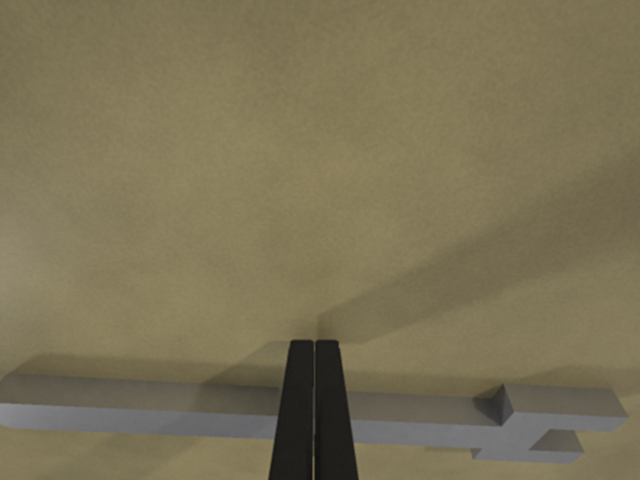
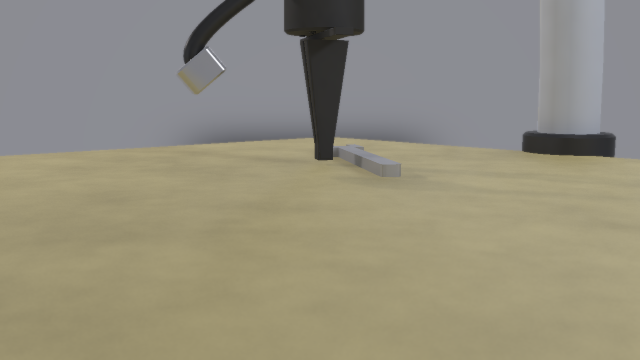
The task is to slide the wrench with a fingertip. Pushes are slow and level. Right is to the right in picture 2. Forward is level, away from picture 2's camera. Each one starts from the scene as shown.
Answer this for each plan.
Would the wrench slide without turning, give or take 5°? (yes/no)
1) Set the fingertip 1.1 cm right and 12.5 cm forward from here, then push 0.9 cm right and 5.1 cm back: yes
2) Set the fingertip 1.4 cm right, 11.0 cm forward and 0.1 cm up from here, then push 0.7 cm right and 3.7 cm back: yes
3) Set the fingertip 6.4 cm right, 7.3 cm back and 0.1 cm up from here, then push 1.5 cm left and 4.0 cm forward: yes
